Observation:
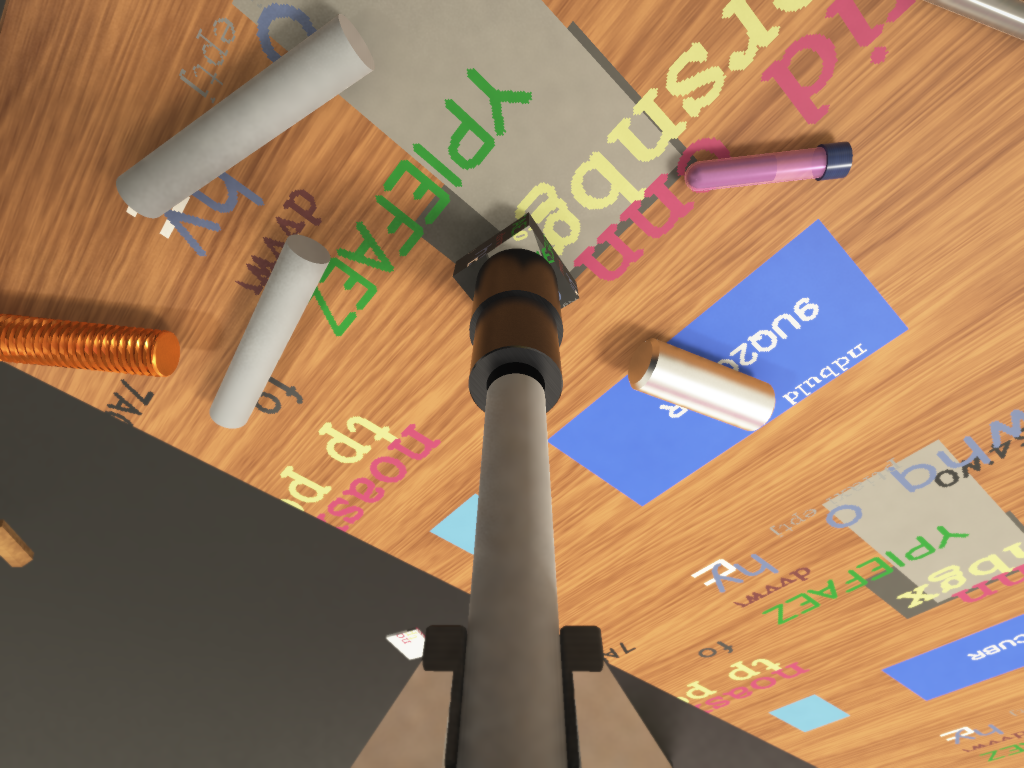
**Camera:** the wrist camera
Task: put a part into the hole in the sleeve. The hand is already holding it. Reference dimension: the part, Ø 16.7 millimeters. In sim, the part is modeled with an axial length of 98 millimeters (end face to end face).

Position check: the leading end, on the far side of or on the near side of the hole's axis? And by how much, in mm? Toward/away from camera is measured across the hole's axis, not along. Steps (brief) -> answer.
Leading end at [515, 397], hole at [515, 386]
Gap along the axis ≈ 4.2 mm
Pushed straight in, it lands at [515, 388]
Its miss has a component of 2.3 px to the far side
Scale that way ≈ 2.77 px/mm
Offset = 2.3 / 2.77 = 0.8 mm
Answer: Far side, 0.8 mm

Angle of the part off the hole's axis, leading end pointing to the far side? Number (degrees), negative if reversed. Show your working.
Leading end at [515, 397]
50 mm back along its center line: [514, 540]
If it were straight, that would be at [514, 540]
The difference has a component of 0.0 px to the near side
At about 3.03 px/mm, that's 0.0 / 3.03 = 0.0 mm
Its tail end leans asin(0.0 / 50) = 0° that way
Answer: 0

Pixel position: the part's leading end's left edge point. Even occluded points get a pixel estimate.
[486, 397]

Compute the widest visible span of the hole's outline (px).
59 px

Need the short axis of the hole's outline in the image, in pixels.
47 px

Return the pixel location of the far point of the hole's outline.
[515, 409]

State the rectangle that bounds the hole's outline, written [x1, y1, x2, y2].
[486, 362, 544, 409]

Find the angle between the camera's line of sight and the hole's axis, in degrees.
36°

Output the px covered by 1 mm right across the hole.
3.4

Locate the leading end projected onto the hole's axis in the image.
[515, 395]
